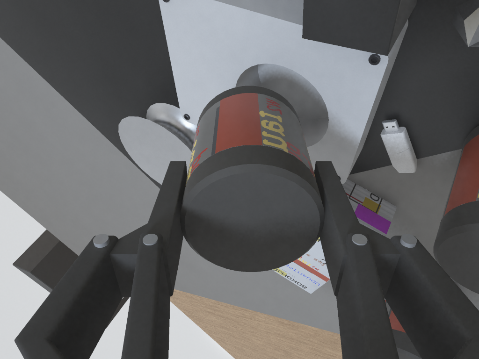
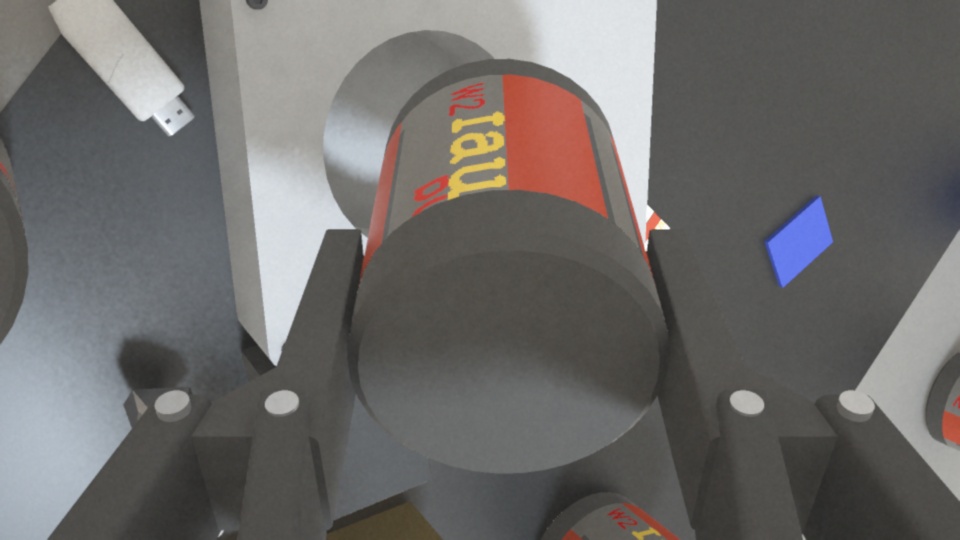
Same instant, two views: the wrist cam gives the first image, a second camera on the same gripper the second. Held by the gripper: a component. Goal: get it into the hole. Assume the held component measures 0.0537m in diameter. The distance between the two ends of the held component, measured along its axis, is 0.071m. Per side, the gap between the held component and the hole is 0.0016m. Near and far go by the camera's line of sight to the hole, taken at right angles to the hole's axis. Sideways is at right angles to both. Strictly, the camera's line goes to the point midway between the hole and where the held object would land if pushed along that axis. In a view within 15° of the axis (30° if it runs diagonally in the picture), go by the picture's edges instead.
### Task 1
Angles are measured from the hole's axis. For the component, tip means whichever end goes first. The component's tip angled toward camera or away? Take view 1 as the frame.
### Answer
away
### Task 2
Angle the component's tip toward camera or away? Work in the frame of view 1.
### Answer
toward
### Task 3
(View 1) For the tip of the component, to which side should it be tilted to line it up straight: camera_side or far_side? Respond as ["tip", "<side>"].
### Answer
["tip", "camera_side"]
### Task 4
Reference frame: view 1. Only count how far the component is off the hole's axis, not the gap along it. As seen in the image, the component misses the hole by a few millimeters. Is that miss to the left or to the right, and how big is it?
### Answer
To the left, 6 mm
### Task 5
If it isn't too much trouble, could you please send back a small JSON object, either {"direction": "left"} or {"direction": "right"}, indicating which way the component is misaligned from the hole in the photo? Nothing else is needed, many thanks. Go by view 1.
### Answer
{"direction": "left"}
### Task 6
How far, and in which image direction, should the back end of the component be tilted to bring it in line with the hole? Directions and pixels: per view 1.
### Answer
19° to the left
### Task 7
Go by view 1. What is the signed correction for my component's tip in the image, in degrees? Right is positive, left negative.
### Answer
19°
